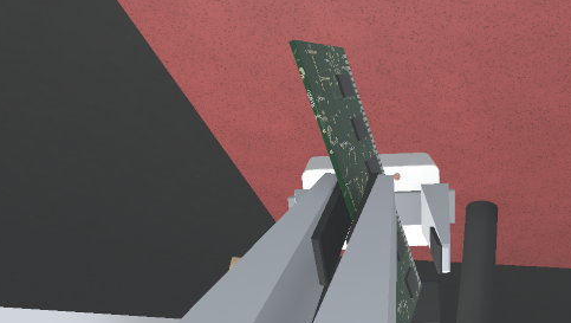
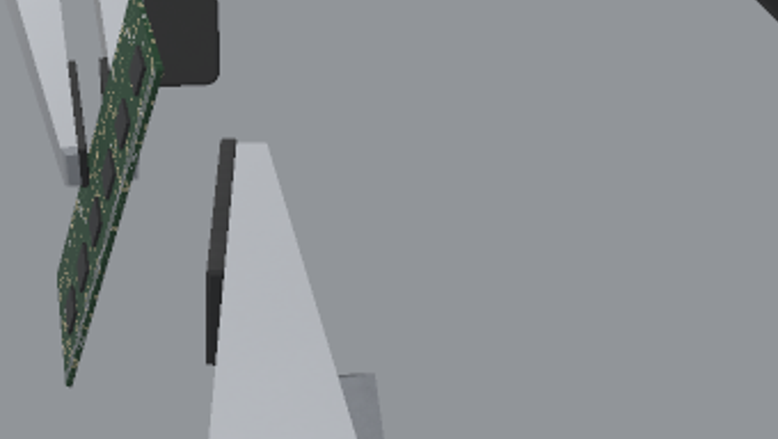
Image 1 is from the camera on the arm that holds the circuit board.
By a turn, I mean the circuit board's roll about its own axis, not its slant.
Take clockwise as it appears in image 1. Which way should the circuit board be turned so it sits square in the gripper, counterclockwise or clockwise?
clockwise

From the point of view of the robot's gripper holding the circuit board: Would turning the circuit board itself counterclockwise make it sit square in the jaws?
no

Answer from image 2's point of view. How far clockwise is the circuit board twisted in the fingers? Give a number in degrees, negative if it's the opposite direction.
18.1
